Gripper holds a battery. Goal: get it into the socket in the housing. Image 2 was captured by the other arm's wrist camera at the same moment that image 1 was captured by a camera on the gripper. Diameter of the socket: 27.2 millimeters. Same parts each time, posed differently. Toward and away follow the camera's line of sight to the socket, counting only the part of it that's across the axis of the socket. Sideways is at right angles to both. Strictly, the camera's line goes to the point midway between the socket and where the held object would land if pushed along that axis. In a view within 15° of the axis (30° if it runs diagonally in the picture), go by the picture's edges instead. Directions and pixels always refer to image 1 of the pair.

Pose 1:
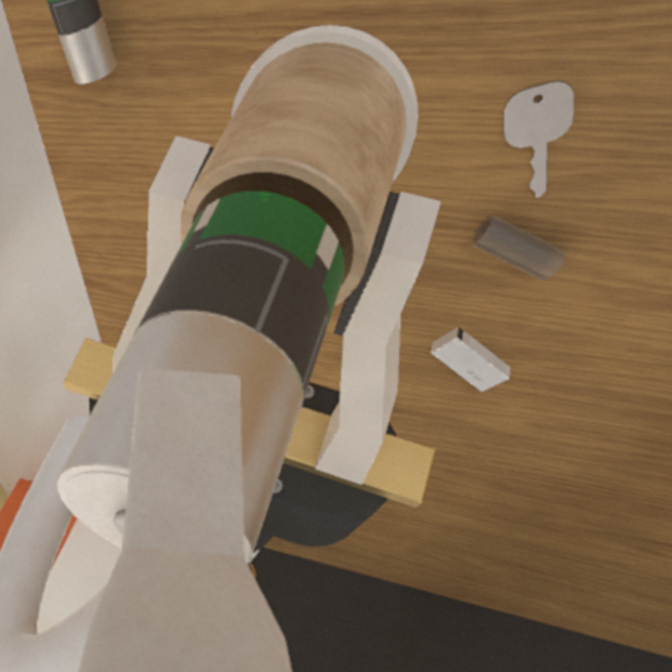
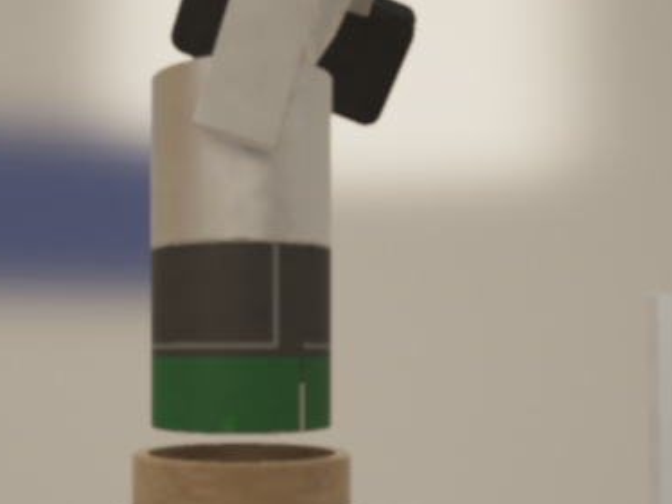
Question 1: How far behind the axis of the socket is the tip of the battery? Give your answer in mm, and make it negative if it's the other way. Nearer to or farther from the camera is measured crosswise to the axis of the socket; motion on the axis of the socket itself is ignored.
0
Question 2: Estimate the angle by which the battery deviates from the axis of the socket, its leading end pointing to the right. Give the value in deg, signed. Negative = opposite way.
0
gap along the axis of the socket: 3 mm

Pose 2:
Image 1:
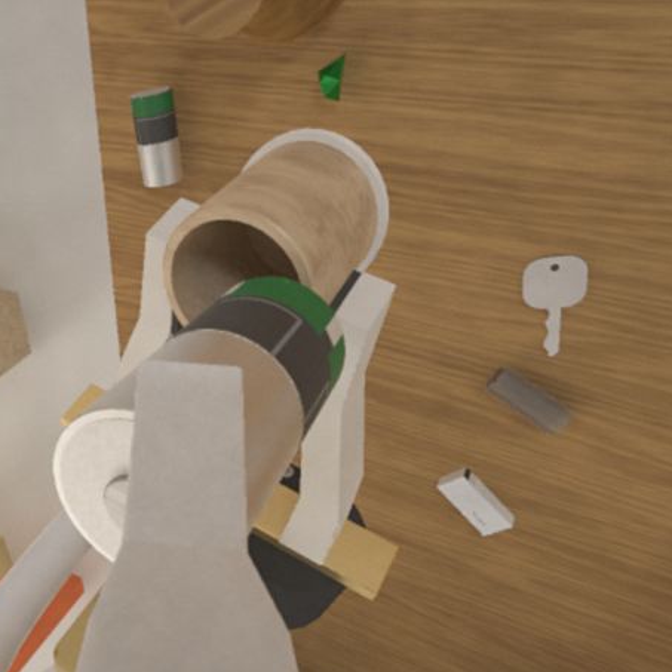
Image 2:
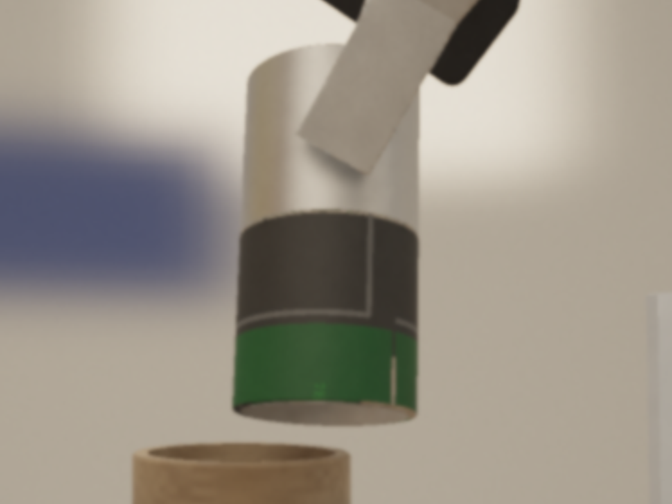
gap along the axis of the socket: 5 mm

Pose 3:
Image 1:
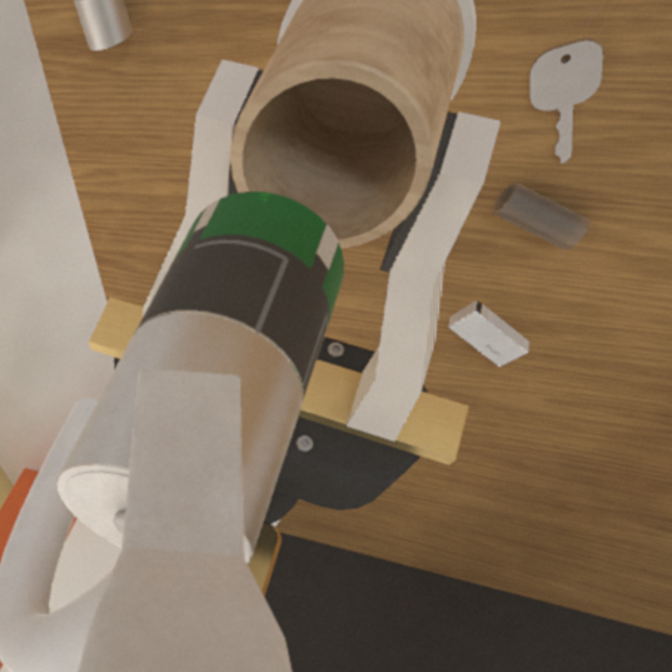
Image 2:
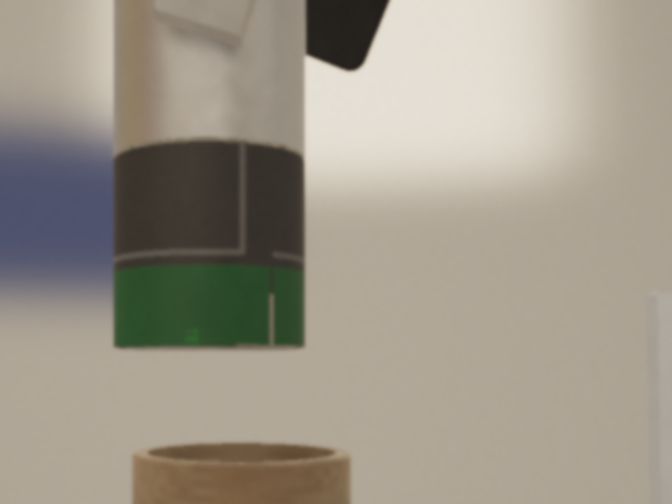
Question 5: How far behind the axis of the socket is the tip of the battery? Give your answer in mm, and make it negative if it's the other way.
9
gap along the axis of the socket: 15 mm
